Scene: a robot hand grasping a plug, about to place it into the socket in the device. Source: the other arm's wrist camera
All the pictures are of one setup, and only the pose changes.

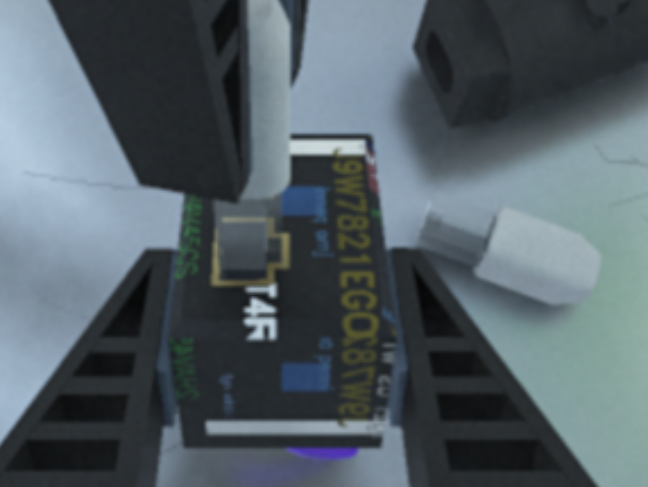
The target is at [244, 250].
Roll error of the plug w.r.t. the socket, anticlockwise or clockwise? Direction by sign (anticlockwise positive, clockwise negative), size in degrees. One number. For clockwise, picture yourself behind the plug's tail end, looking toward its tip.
0
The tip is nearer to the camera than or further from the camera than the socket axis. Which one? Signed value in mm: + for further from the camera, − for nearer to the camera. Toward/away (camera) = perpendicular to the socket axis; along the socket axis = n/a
0.0
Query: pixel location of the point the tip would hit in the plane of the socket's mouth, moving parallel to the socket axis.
[244, 250]
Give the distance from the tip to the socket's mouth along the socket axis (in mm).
1.9 mm

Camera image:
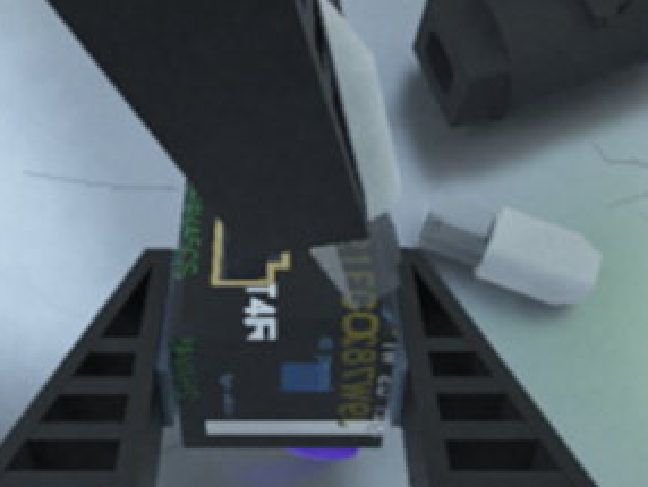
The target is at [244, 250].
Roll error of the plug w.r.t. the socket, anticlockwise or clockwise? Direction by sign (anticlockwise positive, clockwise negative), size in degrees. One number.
26
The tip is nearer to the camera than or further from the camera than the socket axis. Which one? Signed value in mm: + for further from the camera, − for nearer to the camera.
-13.3
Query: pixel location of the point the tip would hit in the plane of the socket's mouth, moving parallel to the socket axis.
[351, 322]
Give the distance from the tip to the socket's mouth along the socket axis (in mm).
10.5 mm

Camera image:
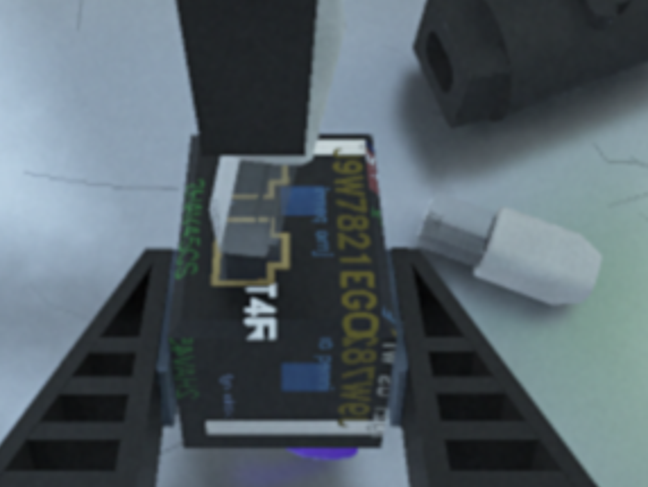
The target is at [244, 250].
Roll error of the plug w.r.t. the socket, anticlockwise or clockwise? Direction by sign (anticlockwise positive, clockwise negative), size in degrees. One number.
9
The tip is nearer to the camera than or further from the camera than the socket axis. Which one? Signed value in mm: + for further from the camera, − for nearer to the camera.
-1.1
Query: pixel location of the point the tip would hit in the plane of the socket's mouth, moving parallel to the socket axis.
[238, 256]
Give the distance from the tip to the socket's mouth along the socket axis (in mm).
4.6 mm

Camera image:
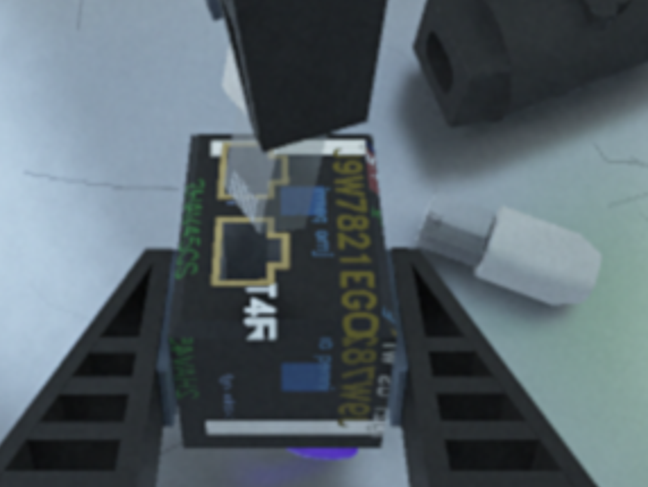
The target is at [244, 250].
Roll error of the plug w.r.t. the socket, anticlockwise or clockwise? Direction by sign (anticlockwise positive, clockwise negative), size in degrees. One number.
25
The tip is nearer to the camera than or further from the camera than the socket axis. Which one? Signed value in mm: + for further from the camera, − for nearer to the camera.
-4.3
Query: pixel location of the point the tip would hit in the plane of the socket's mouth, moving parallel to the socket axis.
[264, 271]
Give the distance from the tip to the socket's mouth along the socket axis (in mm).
12.6 mm

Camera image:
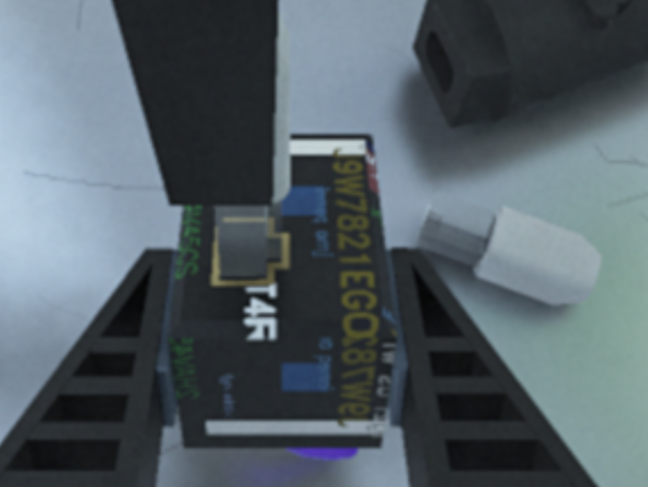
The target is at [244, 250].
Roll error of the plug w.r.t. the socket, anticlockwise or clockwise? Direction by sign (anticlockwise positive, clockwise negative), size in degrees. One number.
0
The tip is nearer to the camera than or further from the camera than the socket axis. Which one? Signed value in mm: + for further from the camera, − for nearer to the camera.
0.0
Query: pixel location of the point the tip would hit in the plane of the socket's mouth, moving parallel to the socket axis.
[244, 250]
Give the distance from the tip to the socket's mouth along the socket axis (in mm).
0.6 mm

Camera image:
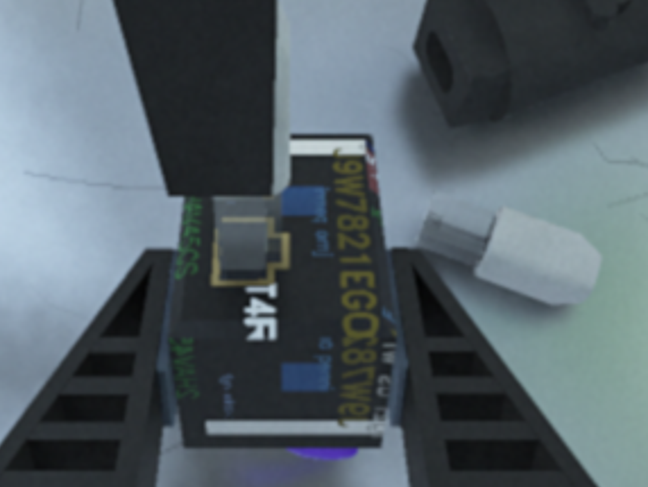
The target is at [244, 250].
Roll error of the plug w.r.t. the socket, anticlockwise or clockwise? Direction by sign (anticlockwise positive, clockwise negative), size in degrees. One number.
0
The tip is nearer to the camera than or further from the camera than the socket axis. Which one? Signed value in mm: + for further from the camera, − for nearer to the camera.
0.0
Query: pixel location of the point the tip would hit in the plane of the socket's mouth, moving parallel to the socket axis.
[244, 250]
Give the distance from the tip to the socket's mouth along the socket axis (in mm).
2.0 mm

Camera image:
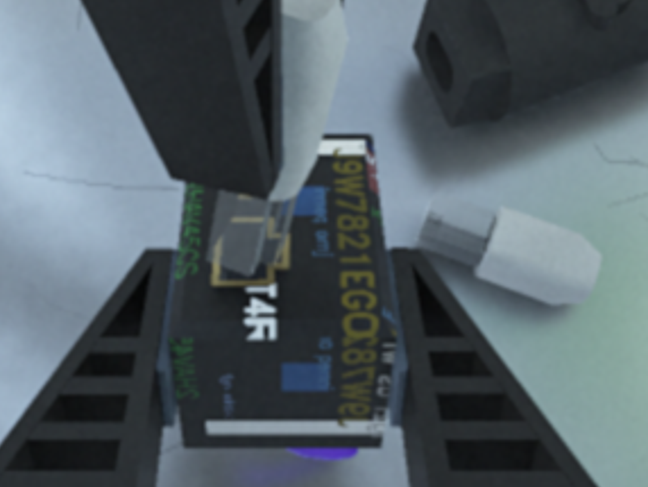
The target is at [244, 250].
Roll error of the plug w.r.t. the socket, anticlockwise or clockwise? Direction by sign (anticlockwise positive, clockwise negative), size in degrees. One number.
-19
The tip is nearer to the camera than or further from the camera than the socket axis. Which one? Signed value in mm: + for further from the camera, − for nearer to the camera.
-1.5
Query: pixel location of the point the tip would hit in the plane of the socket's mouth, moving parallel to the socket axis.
[243, 257]
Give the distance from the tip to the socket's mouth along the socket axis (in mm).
2.7 mm

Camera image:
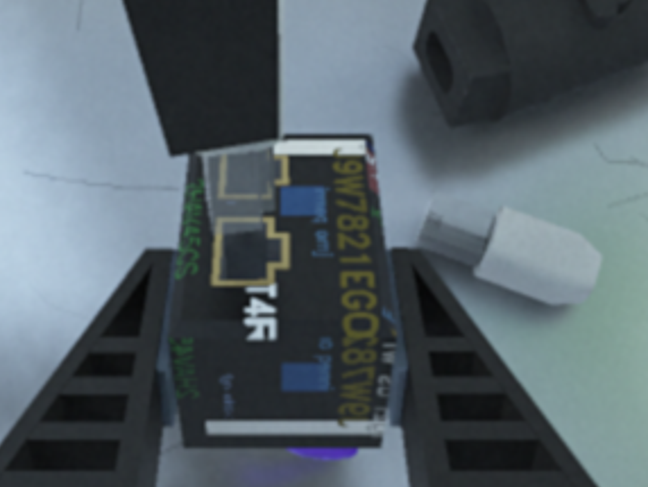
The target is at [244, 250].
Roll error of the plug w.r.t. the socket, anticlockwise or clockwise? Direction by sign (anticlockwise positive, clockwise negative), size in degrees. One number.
9
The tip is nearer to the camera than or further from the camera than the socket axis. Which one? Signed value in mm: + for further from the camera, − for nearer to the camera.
-1.0
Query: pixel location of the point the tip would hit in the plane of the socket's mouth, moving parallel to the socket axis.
[235, 255]
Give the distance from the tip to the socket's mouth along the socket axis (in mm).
10.2 mm
